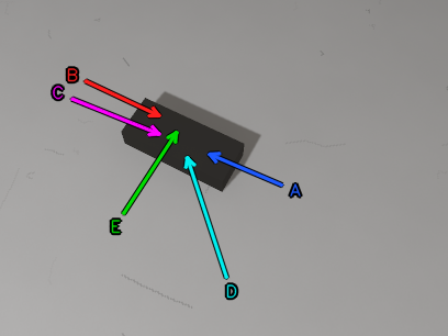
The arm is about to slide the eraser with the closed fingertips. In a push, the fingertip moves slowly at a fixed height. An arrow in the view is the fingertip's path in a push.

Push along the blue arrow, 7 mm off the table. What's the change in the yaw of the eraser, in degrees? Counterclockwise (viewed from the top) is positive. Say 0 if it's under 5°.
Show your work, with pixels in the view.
The push goes from (281, 184) to (209, 154).
In the view, it goes mostly left.
The center of mass is at (182, 143).
The push's line passes through the center of mass.
Pushing left, through the center of mass, slides it with almost no turn.
Answer: 0
